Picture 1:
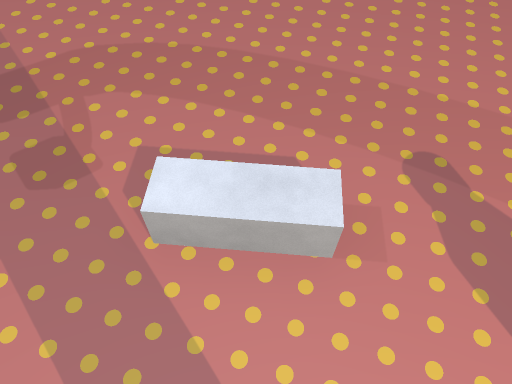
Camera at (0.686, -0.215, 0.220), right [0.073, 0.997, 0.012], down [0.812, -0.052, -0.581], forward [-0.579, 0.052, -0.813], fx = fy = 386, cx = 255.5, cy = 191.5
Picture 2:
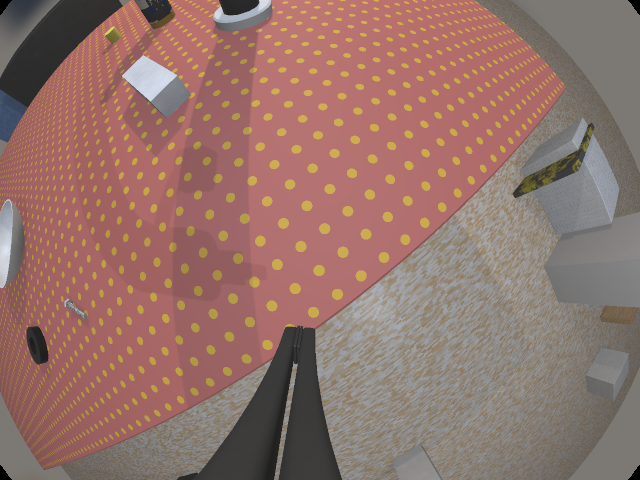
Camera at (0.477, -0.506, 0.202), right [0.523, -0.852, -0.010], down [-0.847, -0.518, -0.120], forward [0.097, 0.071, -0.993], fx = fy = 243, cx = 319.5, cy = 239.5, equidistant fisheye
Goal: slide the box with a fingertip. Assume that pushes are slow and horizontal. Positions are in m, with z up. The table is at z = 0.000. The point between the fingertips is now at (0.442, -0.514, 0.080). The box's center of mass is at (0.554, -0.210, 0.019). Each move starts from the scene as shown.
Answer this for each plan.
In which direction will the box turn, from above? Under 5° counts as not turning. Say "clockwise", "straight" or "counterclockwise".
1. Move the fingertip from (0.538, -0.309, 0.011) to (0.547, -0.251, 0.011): straight
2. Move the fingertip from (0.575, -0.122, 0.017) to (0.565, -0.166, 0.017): straight
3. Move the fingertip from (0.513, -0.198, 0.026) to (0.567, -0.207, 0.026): clockwise
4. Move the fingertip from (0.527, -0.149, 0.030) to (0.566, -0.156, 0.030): clockwise
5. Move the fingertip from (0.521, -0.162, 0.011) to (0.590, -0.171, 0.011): clockwise
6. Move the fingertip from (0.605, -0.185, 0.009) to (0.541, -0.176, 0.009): counterclockwise
